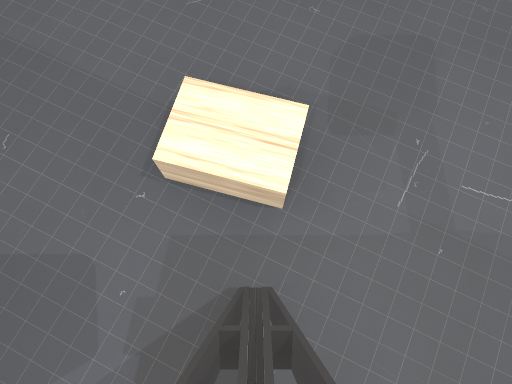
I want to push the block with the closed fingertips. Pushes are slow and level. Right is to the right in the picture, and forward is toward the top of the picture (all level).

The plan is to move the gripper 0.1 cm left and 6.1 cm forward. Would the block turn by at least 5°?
Yes

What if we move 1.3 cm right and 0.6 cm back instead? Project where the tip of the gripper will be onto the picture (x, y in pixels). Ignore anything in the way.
[294, 316]
